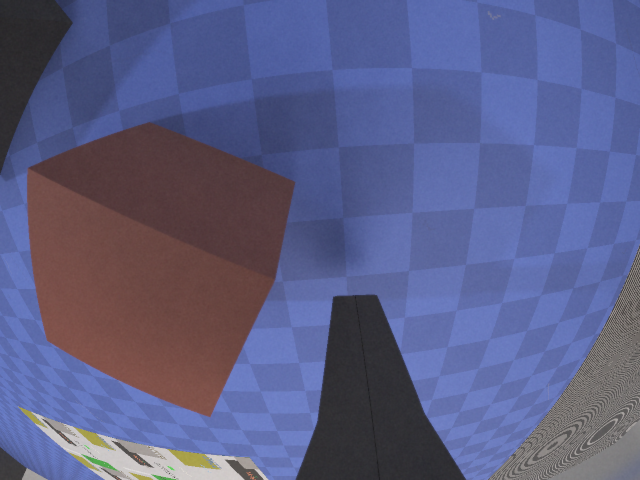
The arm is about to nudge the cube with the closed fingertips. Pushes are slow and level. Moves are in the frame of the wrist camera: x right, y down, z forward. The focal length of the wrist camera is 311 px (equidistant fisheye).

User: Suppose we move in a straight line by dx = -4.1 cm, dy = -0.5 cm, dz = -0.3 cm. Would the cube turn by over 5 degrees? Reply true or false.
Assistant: true

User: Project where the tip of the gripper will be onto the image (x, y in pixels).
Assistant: (223, 286)

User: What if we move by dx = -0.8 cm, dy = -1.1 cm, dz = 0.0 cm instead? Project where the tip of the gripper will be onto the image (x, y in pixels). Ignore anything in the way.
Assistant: (329, 269)

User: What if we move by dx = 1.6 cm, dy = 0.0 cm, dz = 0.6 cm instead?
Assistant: (398, 297)

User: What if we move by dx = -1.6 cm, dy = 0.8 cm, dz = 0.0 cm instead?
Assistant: (304, 326)

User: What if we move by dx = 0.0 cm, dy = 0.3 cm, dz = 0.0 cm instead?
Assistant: (354, 310)

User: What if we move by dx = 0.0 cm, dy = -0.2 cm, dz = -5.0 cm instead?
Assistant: (388, 353)

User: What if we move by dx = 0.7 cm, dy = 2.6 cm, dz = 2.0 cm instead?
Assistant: (364, 354)

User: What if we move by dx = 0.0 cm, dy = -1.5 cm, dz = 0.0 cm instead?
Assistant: (354, 255)
